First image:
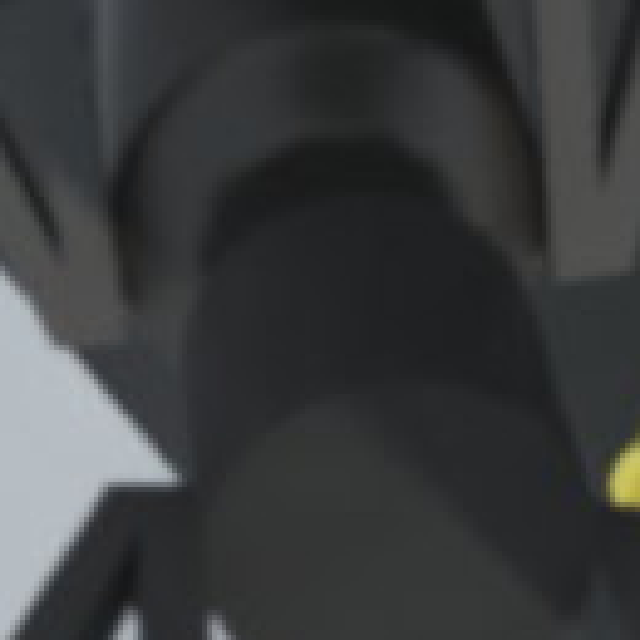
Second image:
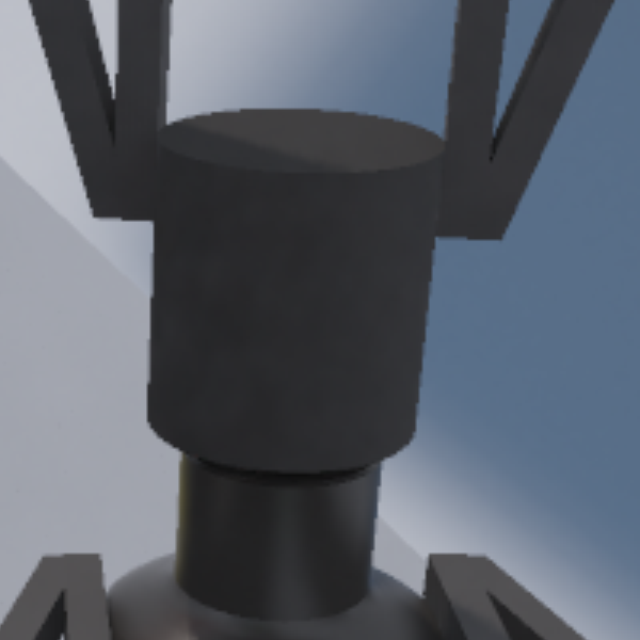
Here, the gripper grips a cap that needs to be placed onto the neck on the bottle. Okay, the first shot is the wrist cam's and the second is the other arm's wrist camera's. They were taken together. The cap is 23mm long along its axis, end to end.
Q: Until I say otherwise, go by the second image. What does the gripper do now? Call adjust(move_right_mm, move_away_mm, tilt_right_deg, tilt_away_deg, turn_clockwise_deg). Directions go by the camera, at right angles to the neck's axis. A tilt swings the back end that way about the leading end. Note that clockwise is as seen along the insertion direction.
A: adjust(0.3, 0.5, 0, 0, 0)
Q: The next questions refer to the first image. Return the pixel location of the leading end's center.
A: (358, 350)
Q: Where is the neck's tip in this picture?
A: (350, 341)
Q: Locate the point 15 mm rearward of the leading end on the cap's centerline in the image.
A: (384, 478)
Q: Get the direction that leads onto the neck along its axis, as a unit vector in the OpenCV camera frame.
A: [0.02, -0.51, 0.86]
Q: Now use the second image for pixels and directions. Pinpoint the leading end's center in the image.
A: (279, 423)
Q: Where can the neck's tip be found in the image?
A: (281, 444)
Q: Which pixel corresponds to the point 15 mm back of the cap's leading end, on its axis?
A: (292, 241)
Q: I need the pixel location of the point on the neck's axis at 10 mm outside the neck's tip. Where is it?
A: (290, 326)
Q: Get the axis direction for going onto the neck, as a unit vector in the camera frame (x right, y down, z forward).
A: [0.00, 0.90, 0.43]
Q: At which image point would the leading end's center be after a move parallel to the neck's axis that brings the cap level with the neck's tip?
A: (277, 446)
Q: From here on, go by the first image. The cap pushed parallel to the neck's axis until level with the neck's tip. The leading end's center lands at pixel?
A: (355, 334)
